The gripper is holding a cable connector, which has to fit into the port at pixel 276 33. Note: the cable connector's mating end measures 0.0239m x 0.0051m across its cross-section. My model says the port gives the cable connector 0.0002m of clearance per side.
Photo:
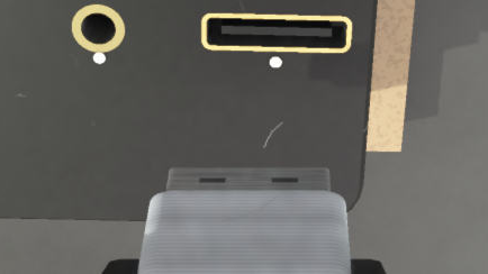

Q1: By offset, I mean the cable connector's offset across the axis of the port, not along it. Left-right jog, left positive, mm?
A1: -3.7 mm
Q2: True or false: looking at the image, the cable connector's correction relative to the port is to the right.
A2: True
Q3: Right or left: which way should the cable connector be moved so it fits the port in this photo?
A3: right
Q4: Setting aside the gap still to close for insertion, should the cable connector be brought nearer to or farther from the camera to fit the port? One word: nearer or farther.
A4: nearer
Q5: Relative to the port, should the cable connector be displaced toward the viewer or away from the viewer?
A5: Toward the viewer
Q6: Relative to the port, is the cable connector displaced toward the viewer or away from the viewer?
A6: Away from the viewer
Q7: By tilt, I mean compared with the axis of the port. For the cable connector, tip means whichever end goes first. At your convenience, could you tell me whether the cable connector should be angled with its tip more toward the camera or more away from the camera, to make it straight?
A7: Away
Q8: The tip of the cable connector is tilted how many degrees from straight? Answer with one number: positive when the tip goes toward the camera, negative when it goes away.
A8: +10°
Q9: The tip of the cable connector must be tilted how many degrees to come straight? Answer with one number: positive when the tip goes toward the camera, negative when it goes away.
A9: -10°
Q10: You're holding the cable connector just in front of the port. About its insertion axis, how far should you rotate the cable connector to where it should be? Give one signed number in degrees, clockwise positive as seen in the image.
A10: +2°
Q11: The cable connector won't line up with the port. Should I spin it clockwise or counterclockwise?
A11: Spin it 2° clockwise.
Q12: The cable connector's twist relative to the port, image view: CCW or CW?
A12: CCW
